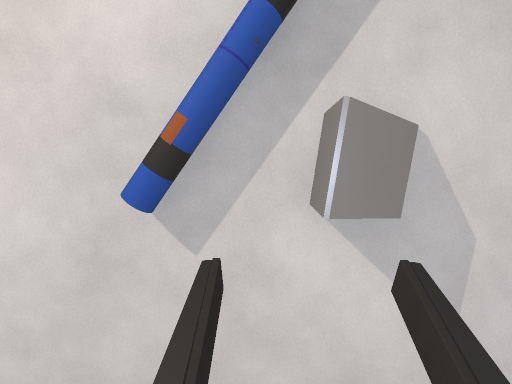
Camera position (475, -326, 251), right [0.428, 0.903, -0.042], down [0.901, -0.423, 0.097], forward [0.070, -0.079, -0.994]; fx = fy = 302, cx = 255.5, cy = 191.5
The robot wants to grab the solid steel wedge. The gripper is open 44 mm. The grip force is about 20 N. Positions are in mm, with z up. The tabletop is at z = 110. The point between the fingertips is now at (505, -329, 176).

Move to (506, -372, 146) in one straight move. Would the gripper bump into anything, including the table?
No

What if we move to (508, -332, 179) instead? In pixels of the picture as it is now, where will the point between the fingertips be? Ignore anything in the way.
(303, 293)

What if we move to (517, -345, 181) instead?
(270, 350)

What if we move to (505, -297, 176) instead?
(424, 222)
